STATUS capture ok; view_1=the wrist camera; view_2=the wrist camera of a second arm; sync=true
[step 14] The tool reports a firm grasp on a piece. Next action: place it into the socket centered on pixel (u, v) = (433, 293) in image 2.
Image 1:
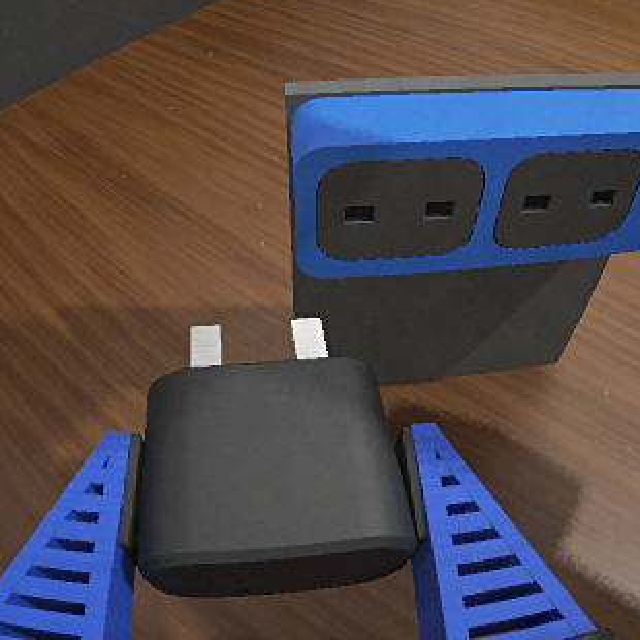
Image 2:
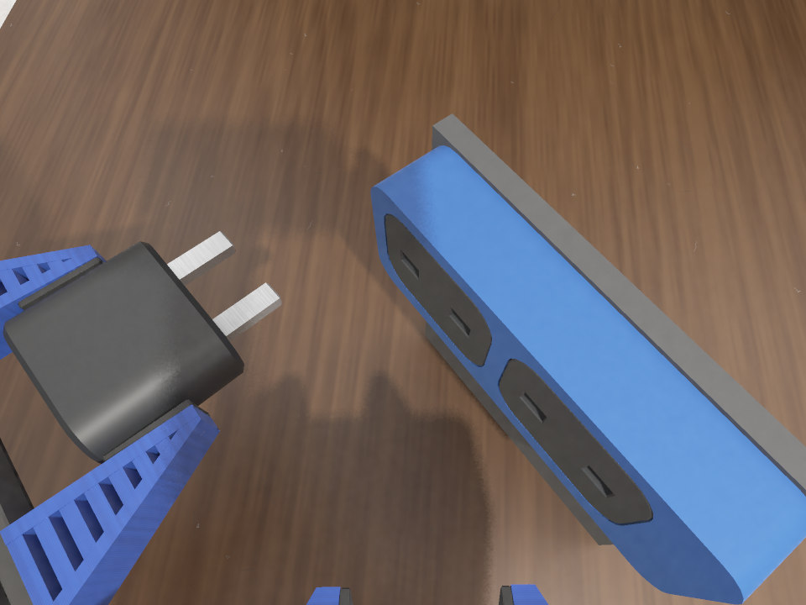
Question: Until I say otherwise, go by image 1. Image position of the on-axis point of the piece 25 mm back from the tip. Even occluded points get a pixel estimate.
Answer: (264,421)
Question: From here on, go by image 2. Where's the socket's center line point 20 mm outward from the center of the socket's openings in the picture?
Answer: (374,334)
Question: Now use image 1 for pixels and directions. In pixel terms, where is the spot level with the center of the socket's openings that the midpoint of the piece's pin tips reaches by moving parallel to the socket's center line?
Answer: (258,217)
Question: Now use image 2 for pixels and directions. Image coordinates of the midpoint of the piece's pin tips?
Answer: (251,266)
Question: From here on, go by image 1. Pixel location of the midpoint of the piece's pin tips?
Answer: (255,327)
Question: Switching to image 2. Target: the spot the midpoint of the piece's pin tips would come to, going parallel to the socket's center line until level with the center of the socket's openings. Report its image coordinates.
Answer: (355,202)
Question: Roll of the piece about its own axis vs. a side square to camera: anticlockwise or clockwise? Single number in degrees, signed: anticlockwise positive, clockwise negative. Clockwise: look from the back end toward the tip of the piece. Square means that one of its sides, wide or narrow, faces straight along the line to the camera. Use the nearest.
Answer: 31.0
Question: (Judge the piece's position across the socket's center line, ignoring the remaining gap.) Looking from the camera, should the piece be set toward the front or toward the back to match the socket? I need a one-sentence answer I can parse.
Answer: It should be set toward the front.
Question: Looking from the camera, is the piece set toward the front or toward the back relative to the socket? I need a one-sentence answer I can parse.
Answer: It is set toward the back.
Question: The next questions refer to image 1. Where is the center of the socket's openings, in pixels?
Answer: (399,212)
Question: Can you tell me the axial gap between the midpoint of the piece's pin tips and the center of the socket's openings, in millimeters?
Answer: 35.7 mm
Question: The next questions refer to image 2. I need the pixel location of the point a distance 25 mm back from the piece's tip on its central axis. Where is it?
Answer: (173,318)
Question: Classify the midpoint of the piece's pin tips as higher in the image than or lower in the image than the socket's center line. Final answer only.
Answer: higher
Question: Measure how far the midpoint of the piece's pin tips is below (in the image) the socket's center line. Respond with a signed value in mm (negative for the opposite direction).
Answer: -33.7
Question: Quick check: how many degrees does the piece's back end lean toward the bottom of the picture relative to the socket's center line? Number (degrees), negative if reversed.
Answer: 2.8
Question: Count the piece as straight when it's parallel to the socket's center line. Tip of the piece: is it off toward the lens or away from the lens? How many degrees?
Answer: Away from the lens, 6.6°
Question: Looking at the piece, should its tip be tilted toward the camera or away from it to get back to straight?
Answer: toward
